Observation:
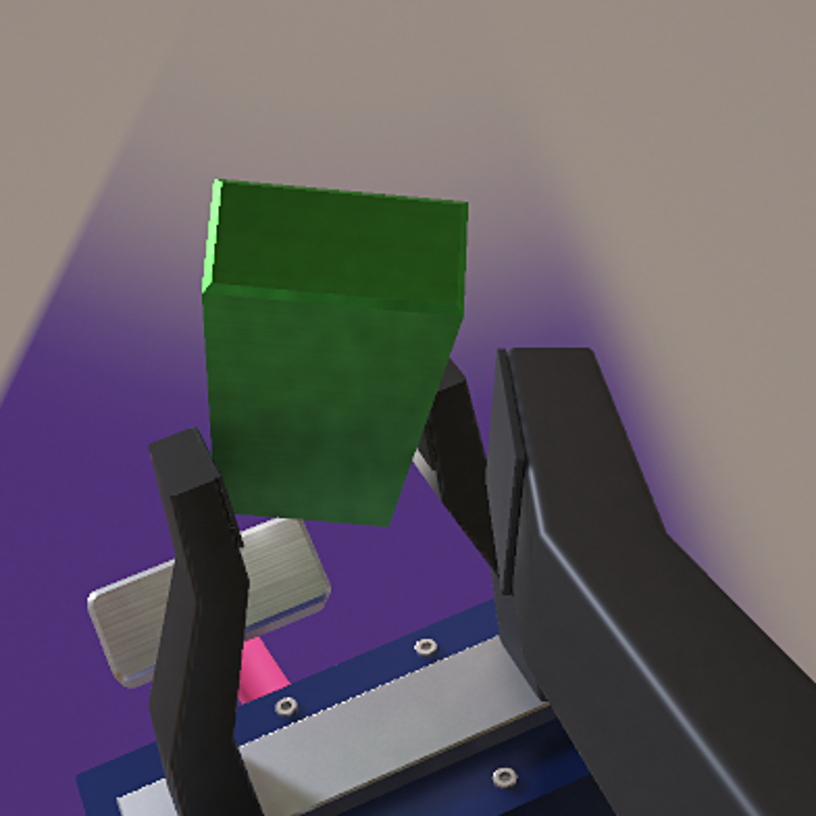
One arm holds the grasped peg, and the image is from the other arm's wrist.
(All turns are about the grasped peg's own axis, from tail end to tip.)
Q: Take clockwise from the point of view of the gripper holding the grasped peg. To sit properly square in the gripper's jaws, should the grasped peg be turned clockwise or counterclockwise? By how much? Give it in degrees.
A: Clockwise, 27.3°
